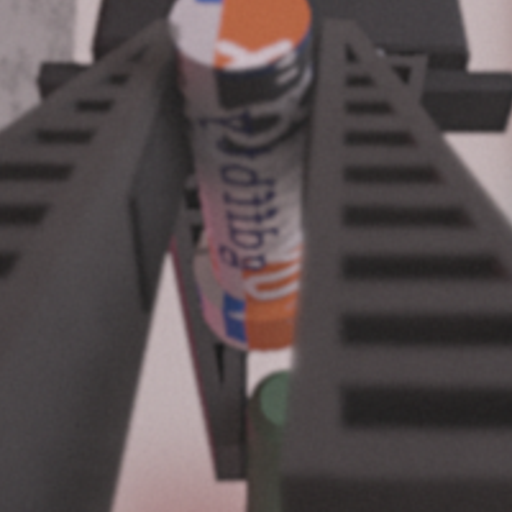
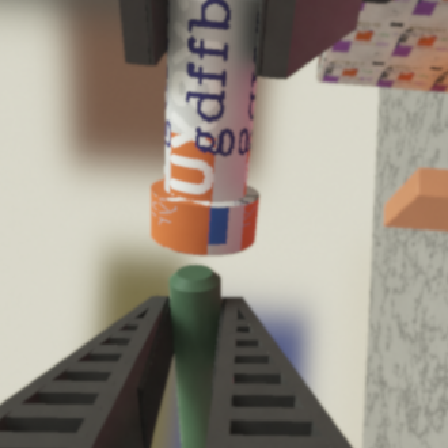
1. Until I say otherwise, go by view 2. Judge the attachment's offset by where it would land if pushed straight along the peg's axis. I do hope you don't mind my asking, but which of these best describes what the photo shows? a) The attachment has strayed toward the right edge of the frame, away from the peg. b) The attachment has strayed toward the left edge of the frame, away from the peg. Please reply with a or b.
a
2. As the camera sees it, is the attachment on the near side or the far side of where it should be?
the near side
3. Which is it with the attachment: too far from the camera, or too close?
Too close to the camera, 10 mm.
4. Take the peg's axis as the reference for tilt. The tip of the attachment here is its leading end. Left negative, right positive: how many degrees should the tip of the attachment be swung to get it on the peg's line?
5°
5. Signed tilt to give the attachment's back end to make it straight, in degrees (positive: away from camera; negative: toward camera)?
-2°
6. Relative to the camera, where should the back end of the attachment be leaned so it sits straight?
Toward the camera
